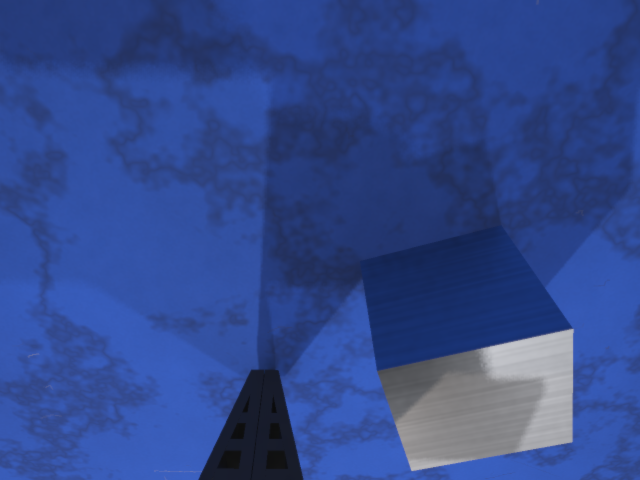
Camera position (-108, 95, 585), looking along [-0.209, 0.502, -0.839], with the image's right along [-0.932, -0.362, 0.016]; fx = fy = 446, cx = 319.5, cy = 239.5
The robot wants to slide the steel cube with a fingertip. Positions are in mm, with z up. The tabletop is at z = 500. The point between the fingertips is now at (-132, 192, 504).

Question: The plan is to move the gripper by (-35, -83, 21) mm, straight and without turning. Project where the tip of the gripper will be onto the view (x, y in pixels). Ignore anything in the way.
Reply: (627, 216)

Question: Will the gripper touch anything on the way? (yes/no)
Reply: yes

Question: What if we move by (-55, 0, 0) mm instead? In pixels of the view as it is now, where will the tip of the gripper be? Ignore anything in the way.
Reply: (441, 426)
